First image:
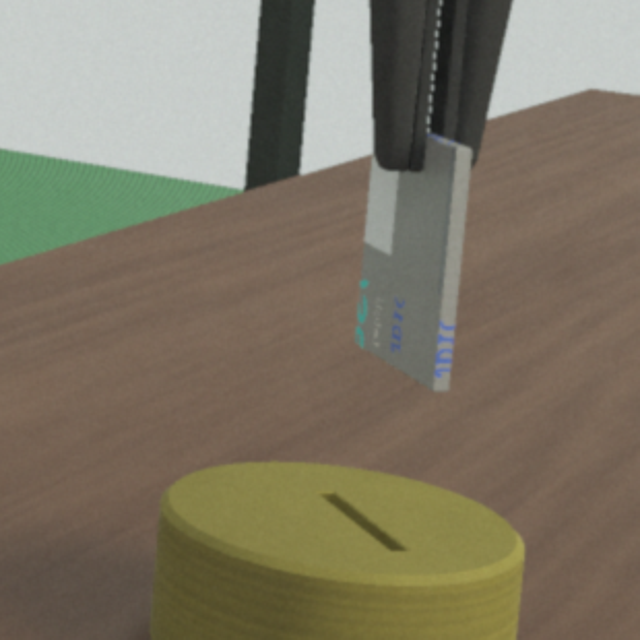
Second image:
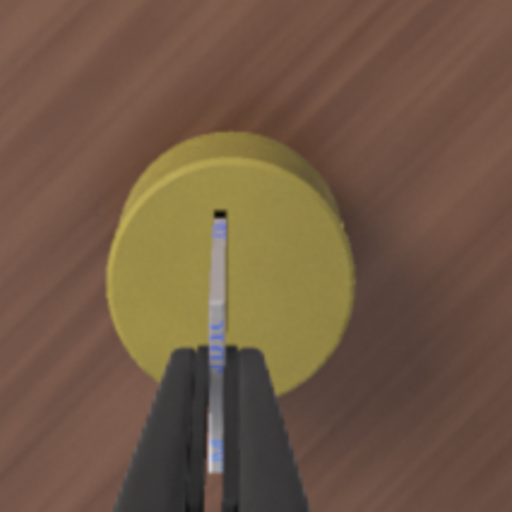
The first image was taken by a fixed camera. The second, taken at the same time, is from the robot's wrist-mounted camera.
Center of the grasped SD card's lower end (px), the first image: (399, 367)
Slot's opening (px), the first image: (361, 520)
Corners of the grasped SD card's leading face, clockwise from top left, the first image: (354, 343), (368, 344), (448, 392), (433, 392)
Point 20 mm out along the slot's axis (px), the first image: (374, 379)
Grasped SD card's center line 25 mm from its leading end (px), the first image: (417, 183)
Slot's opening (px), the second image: (220, 272)
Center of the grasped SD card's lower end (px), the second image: (219, 287)
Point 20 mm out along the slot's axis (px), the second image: (218, 320)
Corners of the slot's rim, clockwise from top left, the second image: (213, 210), (226, 210), (226, 333), (213, 333)
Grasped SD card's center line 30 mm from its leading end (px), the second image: (216, 380)
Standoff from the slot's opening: 23.8 mm
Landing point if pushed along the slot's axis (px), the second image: (221, 234)
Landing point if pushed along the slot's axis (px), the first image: (383, 538)
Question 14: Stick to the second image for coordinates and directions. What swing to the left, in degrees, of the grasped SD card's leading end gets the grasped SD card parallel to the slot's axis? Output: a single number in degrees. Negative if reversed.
0.1
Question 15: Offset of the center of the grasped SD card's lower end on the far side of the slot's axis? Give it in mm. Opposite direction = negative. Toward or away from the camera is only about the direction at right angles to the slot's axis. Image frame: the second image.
-7.5
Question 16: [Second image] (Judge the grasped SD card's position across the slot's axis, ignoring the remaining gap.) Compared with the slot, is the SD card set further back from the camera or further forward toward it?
Further forward
